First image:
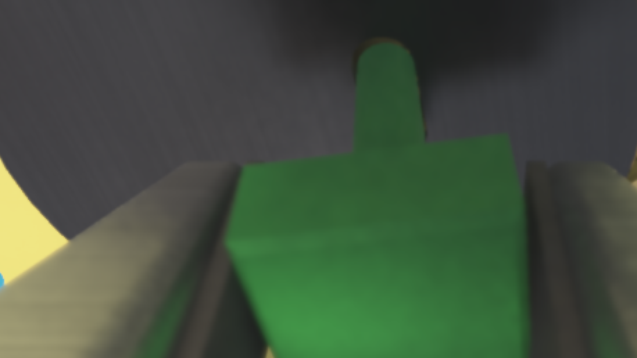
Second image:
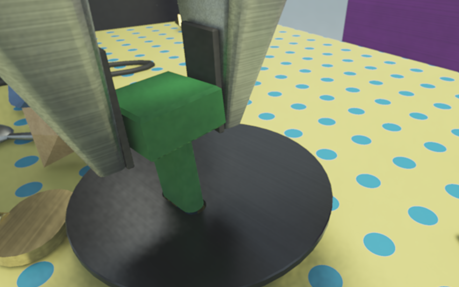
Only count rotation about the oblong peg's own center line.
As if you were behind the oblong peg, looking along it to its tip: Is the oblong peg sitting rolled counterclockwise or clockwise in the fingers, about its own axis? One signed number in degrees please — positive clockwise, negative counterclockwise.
-6
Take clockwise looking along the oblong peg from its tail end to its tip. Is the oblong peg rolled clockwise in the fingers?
no
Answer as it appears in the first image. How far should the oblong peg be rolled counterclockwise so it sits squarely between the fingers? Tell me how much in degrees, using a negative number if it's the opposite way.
-6
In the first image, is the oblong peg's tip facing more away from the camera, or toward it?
away
